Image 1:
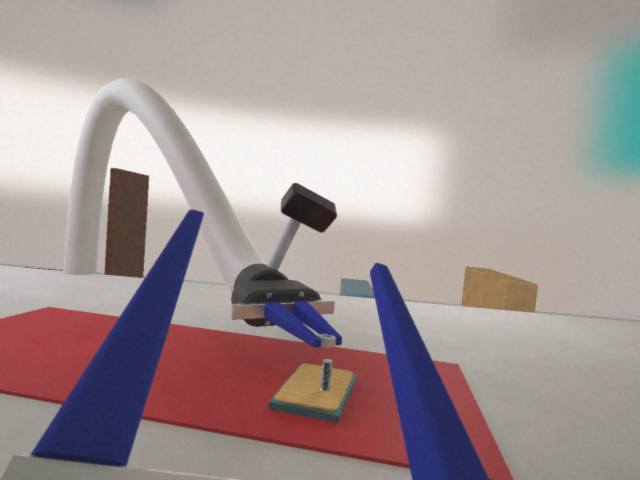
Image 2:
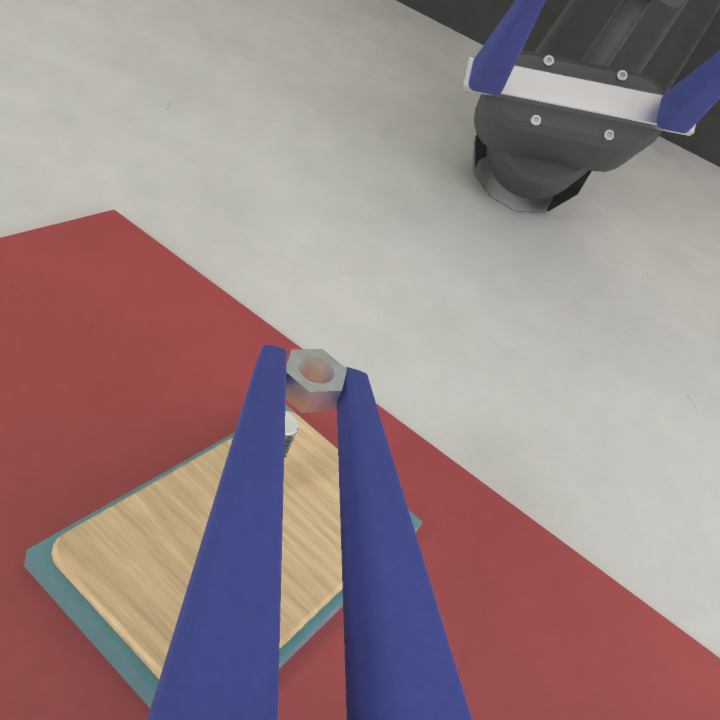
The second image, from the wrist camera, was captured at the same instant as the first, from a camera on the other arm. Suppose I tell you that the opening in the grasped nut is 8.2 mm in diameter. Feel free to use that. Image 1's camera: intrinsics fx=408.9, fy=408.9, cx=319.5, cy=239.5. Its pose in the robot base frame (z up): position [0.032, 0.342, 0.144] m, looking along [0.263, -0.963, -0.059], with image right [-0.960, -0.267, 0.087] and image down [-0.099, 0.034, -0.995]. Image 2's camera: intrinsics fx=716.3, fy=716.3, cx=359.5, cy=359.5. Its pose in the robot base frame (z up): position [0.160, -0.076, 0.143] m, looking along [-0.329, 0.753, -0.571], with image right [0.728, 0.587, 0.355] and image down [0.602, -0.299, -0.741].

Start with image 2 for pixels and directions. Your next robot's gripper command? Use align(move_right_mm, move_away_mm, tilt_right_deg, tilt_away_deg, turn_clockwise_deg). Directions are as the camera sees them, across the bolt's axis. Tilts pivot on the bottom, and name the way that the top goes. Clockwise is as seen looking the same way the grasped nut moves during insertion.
align(-2.4, 1.0, 1, 3, 0)
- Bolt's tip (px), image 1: [327, 360]
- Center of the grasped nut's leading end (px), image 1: [325, 345]
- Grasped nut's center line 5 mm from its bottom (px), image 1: [326, 338]
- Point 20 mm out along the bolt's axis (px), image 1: [330, 335]
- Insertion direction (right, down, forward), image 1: [-0.09, 0.99, 0.06]
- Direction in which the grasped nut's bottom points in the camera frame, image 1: [-0.10, 1.00, -0.01]
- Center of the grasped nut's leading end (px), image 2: [307, 391]
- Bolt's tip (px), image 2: [283, 422]
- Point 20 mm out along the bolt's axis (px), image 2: [310, 357]
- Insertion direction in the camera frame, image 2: [-0.35, 0.74, 0.57]
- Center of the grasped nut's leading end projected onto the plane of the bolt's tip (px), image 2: [291, 428]
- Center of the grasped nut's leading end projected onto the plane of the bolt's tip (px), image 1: [324, 360]
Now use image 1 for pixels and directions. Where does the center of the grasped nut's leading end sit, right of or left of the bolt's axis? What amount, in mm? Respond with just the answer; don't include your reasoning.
Left, 3 mm
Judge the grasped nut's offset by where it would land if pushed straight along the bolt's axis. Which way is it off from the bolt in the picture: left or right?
Left
